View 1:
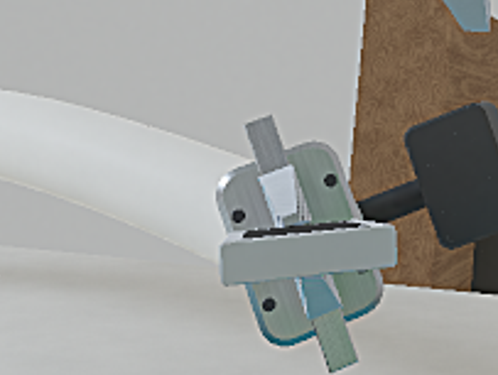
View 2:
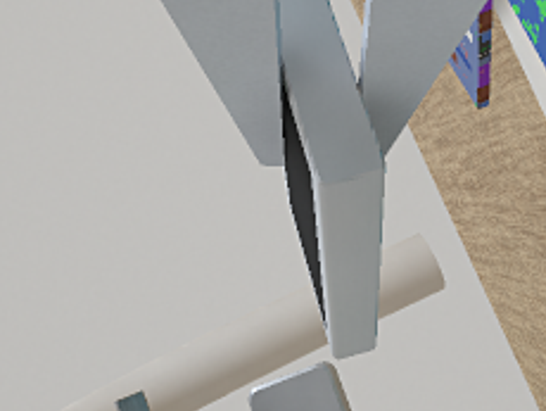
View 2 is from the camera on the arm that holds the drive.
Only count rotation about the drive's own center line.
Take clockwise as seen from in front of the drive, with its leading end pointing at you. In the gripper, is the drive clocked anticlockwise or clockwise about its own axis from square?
Clockwise
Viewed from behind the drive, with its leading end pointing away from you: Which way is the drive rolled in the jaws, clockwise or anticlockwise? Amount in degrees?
Anticlockwise, 16.0°
